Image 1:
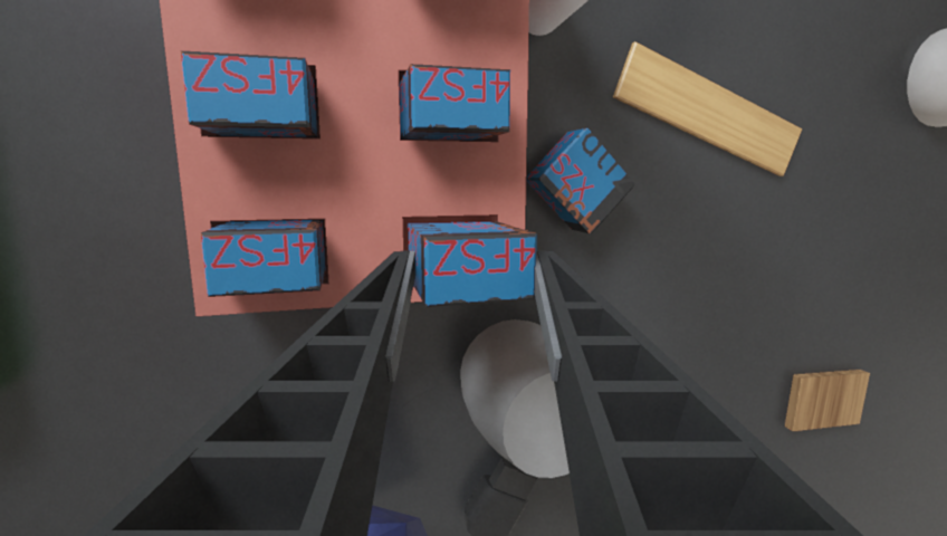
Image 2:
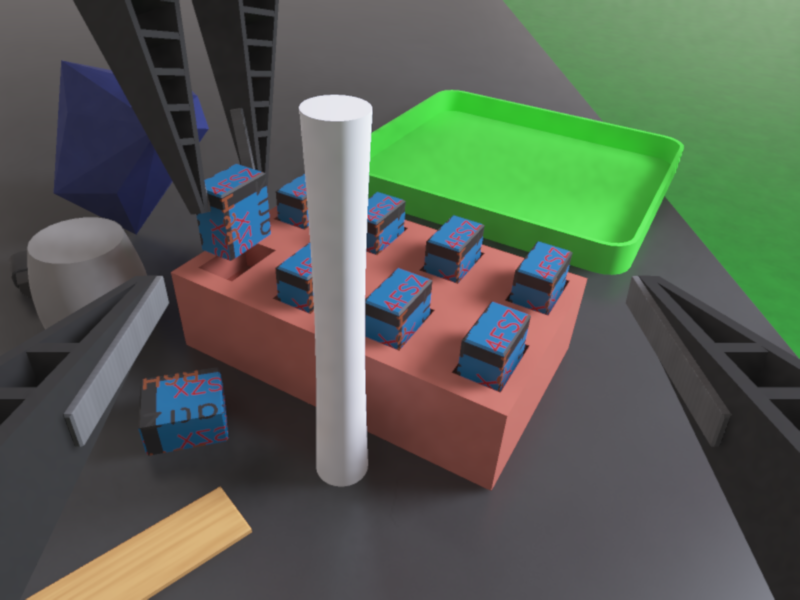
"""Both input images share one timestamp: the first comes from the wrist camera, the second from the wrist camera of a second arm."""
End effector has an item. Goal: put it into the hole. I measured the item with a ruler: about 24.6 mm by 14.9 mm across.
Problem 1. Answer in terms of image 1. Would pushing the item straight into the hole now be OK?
Yes. It's lined up and straight, so guide it straight in.
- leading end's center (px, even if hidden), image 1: (454, 250)
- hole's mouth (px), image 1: (451, 246)
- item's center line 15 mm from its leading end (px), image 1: (467, 259)
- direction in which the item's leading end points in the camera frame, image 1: [-0.25, -0.18, 0.95]
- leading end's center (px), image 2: (237, 243)
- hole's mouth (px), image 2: (238, 258)
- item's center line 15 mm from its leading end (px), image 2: (233, 210)
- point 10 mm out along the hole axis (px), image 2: (235, 238)
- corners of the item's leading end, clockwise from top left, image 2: (205, 251), (244, 226), (268, 235), (230, 261)
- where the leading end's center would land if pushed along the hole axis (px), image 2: (239, 258)
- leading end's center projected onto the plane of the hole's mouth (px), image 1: (448, 246)
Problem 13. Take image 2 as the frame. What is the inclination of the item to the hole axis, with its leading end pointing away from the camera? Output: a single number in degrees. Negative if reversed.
0
